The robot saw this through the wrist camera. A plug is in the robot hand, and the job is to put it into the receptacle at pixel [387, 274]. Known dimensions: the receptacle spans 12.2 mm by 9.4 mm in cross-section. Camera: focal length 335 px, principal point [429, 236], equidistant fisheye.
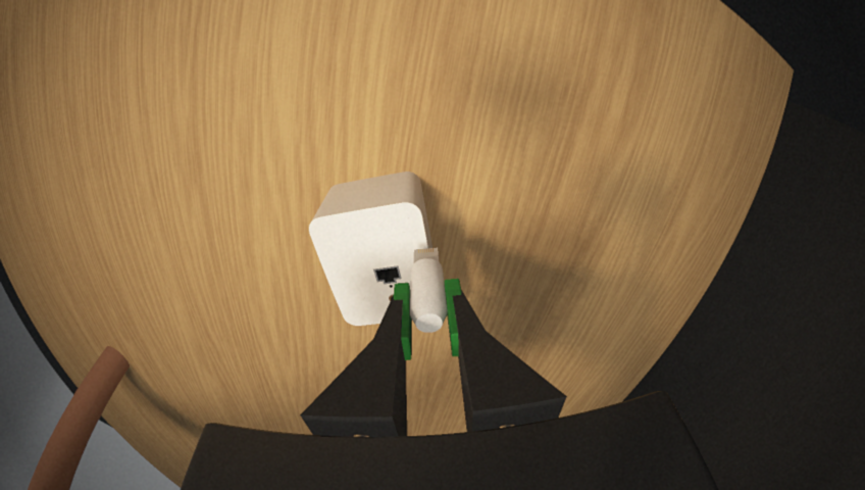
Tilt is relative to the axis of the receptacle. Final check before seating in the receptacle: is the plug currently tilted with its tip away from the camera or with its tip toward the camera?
It is tilted with its tip 3° away from the camera.
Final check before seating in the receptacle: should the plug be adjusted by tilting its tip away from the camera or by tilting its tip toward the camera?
It should be adjusted by tilting its tip 3° toward the camera.
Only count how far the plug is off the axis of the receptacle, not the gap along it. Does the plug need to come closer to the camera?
No.
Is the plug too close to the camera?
Yes.
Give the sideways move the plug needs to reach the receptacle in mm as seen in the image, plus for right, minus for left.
-19.8 mm
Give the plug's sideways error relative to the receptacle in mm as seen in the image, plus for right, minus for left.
+19.8 mm
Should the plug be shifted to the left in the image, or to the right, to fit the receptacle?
It should be shifted to the left.
